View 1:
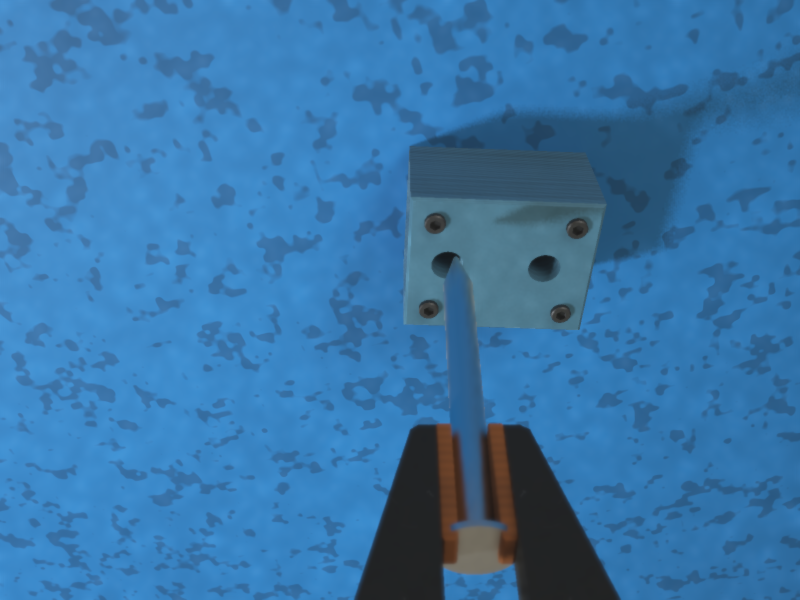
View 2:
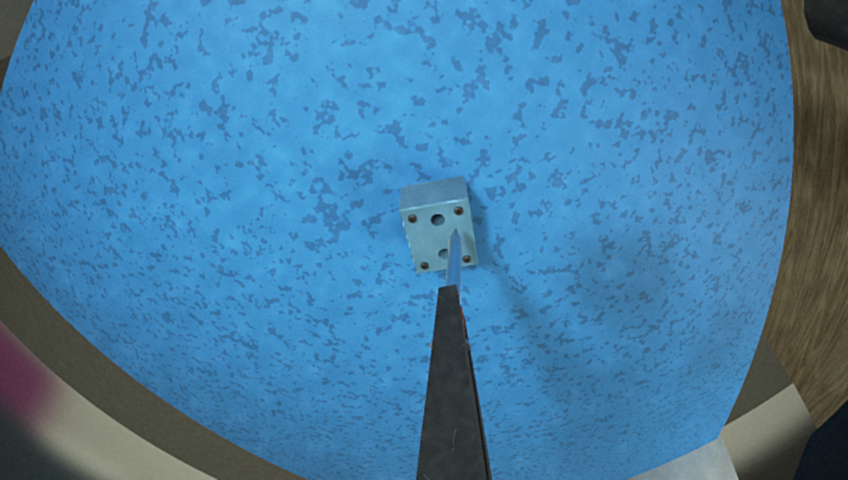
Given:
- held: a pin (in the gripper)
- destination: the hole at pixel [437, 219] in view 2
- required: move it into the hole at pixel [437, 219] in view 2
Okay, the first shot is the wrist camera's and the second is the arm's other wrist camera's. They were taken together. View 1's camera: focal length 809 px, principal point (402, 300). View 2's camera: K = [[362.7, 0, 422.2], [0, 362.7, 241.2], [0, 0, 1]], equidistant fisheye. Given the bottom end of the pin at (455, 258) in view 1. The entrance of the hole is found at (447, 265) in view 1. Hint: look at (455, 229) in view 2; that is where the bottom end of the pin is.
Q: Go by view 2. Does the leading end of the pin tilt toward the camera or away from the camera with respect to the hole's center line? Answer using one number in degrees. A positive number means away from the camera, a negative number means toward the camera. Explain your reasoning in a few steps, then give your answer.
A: Leading end at (455, 229)
30 mm back along its center line: (453, 272)
If it were straight, that would be at (461, 271)
The difference has a component of 0.5 px away from the camera
At about 1.89 px/mm, that's 0.5 / 1.89 = 0.3 mm
Its back end leans asin(0.3 / 30) = 1° that way, so its leading end points toward the camera
Answer: -1
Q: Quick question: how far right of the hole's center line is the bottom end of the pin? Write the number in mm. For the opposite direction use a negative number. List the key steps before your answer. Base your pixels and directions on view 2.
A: Leading end at (455, 229), hole at (437, 219)
Gap along the axis ≈ 9.4 mm
Pushed straight in, it lands at (454, 218)
Its miss has a component of 16.6 px right
Scale that way ≈ 2.06 px/mm
Offset = 16.6 / 2.06 = 8.1 mm
Answer: 8.1
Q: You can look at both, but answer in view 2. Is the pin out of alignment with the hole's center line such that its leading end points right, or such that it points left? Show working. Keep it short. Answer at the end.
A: Leading end at (455, 229)
30 mm back along its center line: (453, 272)
If it were straight, that would be at (461, 271)
The difference has a component of 7.5 px left
At about 2.51 px/mm, that's 7.5 / 2.51 = 3.0 mm
Its back end leans asin(3.0 / 30) = 6° that way, so its leading end points right
Answer: right
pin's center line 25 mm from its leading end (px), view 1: (462, 344)
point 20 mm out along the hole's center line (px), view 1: (451, 320)
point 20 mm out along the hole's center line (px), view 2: (439, 244)
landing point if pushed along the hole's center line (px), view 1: (453, 234)
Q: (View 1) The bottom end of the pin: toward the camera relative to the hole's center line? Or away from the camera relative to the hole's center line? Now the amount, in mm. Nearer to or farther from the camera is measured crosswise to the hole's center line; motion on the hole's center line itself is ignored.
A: 7.8 mm toward
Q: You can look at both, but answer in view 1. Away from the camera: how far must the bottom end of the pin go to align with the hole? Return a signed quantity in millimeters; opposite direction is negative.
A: 7.8
